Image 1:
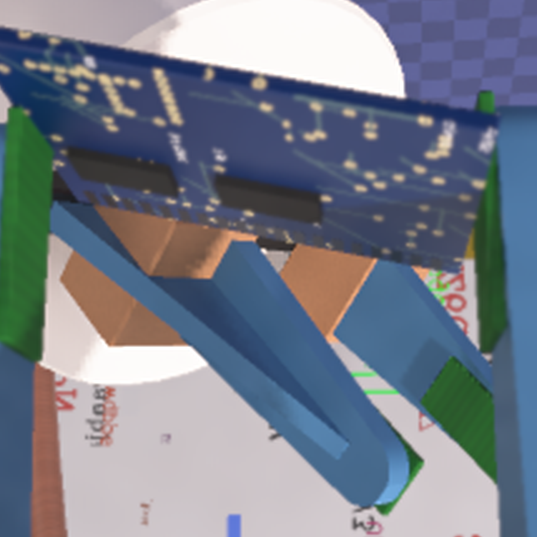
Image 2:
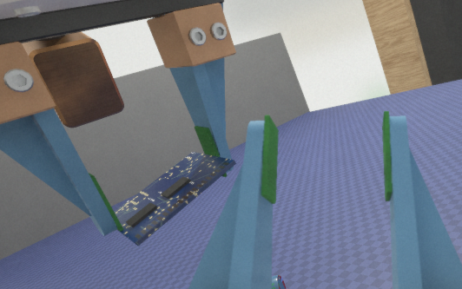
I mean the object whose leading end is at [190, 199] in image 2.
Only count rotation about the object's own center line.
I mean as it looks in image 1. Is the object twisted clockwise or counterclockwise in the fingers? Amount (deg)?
clockwise, 13°

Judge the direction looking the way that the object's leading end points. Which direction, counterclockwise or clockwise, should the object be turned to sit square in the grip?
counterclockwise

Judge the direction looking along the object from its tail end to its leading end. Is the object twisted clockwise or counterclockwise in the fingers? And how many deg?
clockwise, 13°
